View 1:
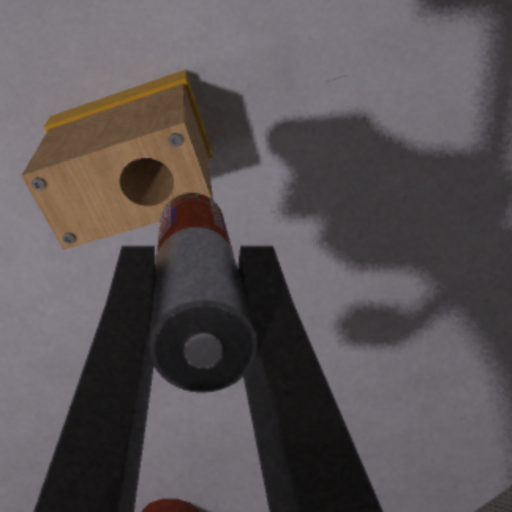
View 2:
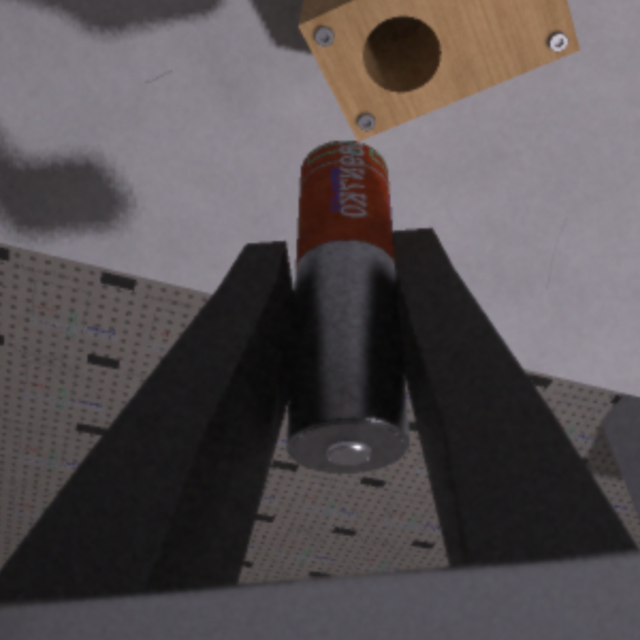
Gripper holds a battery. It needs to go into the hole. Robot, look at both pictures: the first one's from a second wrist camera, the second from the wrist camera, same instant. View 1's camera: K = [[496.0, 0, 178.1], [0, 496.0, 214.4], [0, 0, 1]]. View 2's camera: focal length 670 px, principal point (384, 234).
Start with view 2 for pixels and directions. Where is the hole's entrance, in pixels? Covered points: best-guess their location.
(402, 55)
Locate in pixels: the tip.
(344, 173)
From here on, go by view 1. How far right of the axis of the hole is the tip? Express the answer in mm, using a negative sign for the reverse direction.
17.1
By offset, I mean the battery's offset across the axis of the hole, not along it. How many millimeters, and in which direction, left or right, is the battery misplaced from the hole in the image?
17.1 mm, right
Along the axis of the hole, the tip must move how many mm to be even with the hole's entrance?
47.7 mm
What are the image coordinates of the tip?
(191, 223)
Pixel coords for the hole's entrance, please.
(146, 182)
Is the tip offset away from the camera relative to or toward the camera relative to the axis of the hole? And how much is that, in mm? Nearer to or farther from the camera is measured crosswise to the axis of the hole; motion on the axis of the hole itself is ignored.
toward, 11.2 mm
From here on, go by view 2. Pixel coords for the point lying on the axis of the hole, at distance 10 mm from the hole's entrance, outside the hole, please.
(404, 68)
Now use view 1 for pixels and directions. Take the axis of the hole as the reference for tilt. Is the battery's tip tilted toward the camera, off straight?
No.
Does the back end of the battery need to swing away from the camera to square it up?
Yes
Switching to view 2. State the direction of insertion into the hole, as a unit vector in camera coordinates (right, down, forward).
[-0.04, -0.57, 0.82]
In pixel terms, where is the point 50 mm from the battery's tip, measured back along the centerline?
(347, 349)
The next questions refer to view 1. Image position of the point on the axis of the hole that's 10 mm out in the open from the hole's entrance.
(145, 194)
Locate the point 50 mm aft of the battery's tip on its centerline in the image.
(198, 298)
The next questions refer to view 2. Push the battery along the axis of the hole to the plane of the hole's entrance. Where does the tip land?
(345, 94)
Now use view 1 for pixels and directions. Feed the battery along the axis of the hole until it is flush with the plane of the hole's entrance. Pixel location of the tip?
(189, 160)
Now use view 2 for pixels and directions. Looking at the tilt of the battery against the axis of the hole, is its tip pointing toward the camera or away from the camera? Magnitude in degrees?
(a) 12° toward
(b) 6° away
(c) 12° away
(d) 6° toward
a
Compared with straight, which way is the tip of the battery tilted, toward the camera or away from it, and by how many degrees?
Toward the camera, 12°
